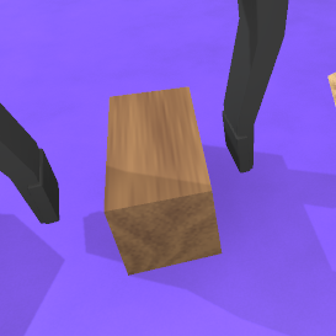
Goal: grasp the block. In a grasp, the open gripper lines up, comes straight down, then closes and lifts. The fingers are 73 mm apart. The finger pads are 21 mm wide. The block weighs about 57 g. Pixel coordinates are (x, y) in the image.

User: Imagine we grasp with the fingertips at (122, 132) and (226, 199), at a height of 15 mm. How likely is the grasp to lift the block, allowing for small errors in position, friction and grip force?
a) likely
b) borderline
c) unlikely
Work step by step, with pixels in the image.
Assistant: Way in: a finger hits the block at (199, 179).
Answer: c
